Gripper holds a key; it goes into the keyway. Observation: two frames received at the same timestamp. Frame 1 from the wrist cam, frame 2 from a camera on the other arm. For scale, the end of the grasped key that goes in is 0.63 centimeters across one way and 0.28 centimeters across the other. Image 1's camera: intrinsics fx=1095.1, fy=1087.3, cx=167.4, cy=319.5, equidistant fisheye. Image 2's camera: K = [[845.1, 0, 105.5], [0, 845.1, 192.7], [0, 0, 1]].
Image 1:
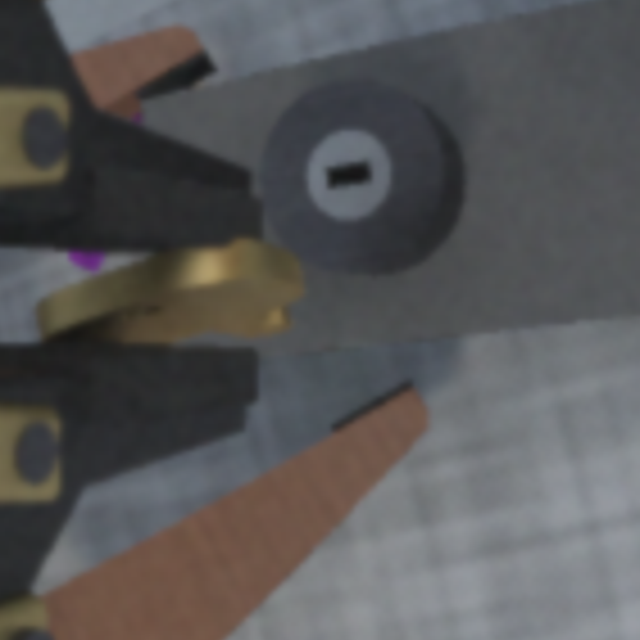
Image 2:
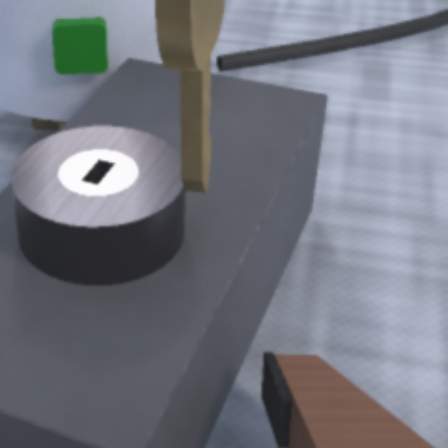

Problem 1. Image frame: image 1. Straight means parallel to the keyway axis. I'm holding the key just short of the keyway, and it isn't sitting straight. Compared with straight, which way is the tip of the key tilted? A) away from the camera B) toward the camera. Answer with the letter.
A
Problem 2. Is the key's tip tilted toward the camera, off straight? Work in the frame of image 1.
No.
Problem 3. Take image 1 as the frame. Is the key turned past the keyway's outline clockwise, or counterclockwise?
counterclockwise
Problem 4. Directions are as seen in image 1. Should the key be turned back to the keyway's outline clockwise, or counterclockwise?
clockwise
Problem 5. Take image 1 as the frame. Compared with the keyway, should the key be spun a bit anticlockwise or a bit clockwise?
clockwise
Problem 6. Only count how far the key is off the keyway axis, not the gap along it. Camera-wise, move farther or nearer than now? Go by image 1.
Nearer
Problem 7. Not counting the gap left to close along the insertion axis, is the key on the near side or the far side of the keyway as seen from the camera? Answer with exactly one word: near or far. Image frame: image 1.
far
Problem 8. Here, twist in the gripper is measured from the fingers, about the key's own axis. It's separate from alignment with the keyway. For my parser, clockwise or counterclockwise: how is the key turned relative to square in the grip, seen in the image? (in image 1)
counterclockwise
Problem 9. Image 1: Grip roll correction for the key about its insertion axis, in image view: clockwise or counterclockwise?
clockwise
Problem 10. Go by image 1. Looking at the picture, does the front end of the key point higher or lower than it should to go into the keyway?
lower
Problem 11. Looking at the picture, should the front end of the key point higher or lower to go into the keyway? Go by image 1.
higher
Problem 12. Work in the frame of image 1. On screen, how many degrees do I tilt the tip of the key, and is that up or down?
5.0°, up
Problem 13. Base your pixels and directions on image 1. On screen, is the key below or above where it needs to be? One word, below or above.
below
